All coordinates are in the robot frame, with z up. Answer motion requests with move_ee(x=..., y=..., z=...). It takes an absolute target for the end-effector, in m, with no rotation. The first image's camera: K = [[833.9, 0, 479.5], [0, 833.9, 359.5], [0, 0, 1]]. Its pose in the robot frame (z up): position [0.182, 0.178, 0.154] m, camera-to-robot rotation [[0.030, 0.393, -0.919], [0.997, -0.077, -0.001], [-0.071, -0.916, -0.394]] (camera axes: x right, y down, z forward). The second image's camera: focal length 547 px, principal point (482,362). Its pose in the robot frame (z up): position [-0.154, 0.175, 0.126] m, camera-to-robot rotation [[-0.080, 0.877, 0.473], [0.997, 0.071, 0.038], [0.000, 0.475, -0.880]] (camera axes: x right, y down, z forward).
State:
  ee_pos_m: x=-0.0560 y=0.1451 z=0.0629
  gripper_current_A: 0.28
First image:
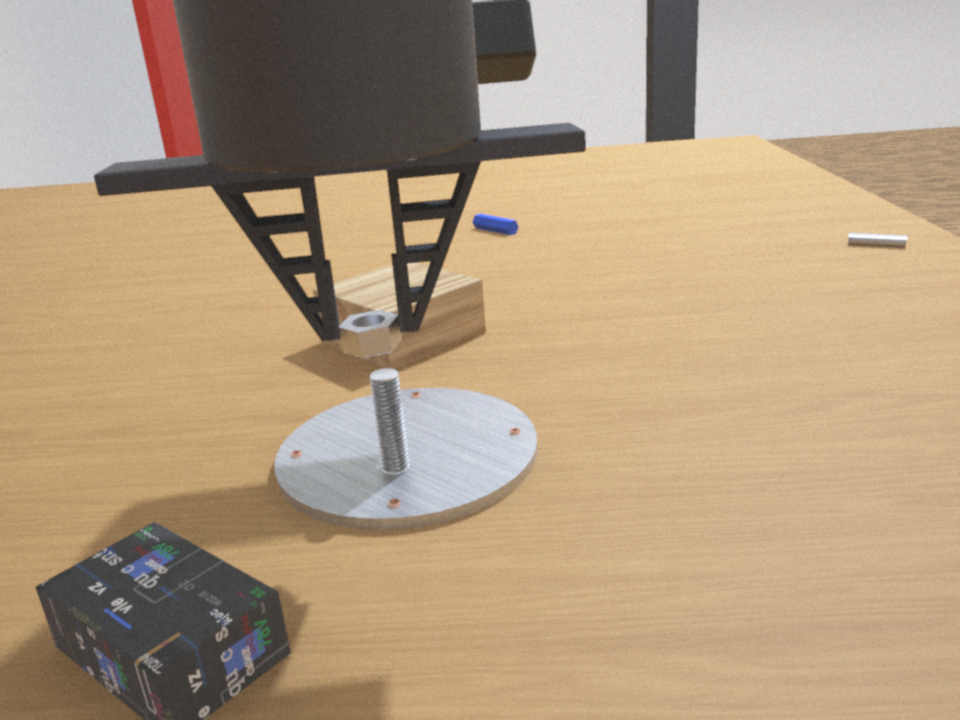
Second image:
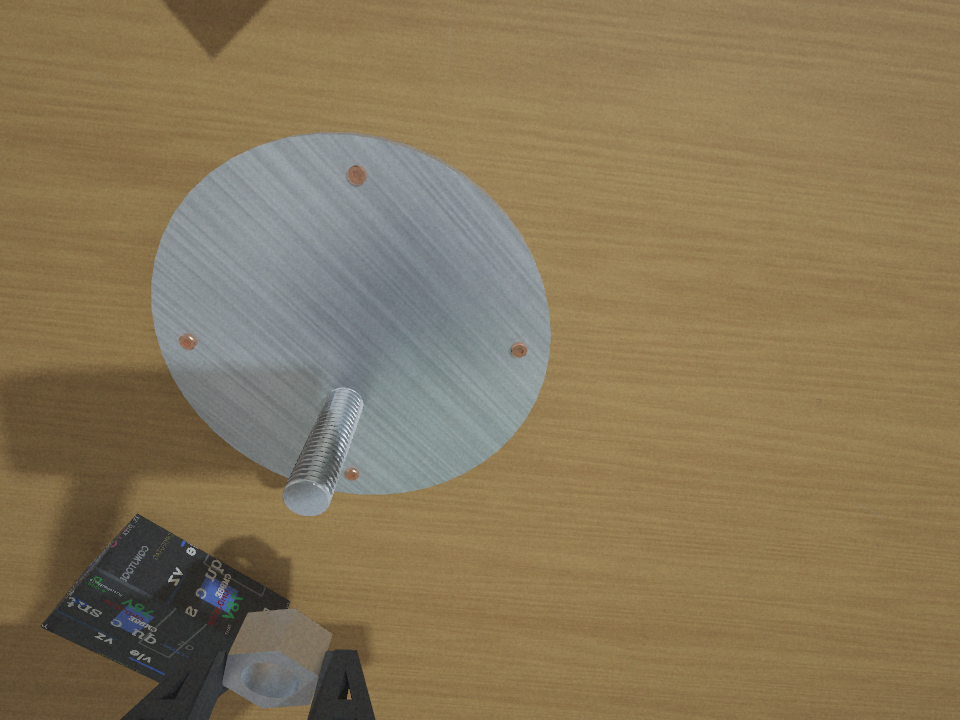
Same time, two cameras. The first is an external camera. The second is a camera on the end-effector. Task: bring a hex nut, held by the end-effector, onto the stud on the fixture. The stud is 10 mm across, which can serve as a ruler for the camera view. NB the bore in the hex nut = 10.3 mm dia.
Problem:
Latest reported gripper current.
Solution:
0.28 A

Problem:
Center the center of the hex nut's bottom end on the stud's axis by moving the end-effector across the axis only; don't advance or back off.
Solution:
move_ee(x=-0.0744, y=0.1450, z=0.0629)
